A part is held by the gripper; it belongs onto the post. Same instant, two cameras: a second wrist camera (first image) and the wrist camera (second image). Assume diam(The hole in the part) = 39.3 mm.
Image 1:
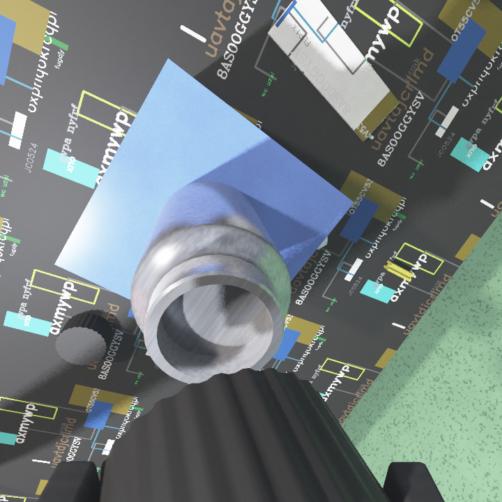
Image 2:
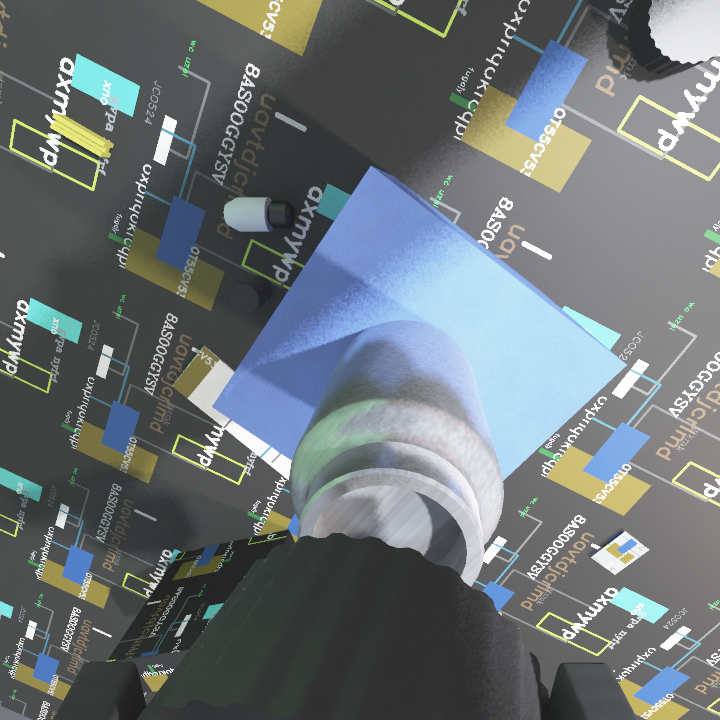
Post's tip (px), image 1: (216, 335)
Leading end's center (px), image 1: (224, 457)
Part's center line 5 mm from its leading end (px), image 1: (231, 484)
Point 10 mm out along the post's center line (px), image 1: (218, 360)
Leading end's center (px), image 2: (375, 671)
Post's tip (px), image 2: (388, 550)
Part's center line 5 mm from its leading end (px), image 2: (364, 706)
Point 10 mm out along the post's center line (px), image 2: (384, 590)
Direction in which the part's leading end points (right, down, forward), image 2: [0.32, -0.30, 0.90]
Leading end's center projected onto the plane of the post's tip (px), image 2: (389, 524)
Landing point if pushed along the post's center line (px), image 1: (217, 353)

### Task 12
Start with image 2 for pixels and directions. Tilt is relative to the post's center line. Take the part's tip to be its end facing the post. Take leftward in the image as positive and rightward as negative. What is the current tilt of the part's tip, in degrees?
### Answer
-11°

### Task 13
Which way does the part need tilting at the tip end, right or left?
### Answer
Left

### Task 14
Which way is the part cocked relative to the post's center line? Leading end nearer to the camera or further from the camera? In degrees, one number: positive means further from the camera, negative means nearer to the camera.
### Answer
1

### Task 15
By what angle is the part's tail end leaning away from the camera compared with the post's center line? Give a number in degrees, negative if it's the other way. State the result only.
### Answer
-1

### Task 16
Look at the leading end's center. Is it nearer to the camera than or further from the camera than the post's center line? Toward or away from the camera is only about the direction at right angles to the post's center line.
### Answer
Nearer

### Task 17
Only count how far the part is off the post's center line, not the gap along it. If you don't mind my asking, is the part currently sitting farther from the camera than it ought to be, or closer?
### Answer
closer
